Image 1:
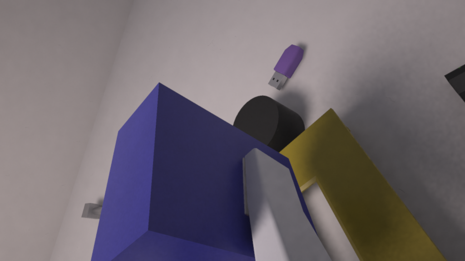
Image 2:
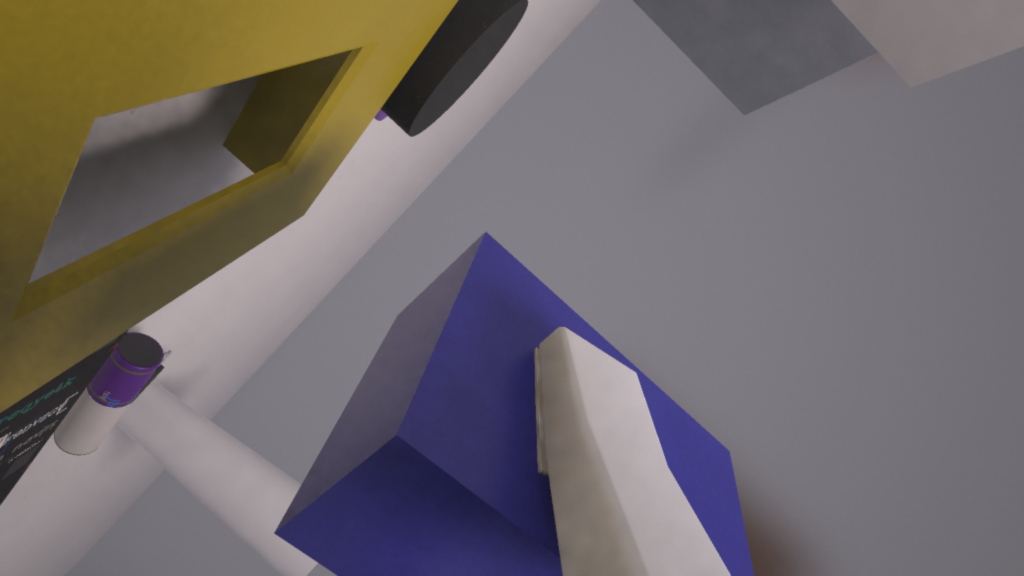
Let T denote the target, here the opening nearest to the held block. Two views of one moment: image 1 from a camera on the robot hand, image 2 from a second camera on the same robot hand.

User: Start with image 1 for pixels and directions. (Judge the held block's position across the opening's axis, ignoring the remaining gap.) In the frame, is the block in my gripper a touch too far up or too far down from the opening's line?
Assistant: up
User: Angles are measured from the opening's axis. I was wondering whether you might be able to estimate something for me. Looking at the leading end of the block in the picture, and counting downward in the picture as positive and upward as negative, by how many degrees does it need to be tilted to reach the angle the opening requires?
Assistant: -6.8°
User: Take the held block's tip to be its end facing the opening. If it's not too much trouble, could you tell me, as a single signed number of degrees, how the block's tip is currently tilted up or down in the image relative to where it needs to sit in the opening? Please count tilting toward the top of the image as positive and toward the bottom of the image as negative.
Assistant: -6.8°
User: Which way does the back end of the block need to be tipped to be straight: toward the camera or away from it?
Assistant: The back end needs to be tipped toward the camera.
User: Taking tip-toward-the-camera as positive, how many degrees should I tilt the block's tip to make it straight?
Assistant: -1.6 degrees
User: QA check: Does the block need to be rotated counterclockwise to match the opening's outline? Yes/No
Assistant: Yes
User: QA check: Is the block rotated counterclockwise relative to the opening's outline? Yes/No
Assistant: No
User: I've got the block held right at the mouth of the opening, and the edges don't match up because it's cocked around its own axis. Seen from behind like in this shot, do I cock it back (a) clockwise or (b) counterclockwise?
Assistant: b
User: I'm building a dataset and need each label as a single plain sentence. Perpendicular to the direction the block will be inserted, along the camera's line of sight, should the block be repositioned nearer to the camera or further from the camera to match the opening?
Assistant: It should be repositioned further from the camera.
